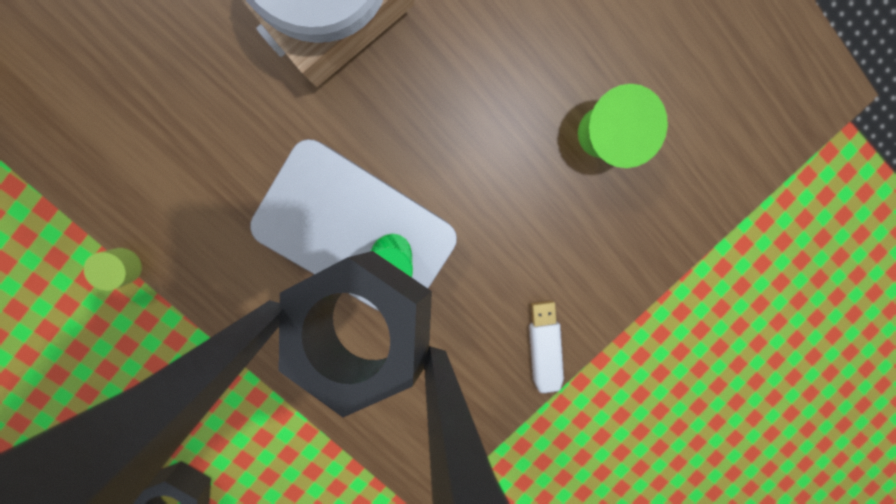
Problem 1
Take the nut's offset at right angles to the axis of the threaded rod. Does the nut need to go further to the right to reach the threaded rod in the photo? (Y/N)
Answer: Y
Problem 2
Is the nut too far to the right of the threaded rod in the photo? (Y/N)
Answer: N
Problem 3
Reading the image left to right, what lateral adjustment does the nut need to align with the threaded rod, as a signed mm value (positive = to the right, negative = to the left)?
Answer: +1.8 mm
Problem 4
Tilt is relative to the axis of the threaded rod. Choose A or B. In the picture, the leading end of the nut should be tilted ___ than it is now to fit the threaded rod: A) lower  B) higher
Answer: B
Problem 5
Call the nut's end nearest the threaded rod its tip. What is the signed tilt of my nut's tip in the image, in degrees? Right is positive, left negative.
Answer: 14.7°
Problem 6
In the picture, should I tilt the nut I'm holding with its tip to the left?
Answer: Yes
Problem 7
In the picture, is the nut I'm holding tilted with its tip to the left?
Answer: No
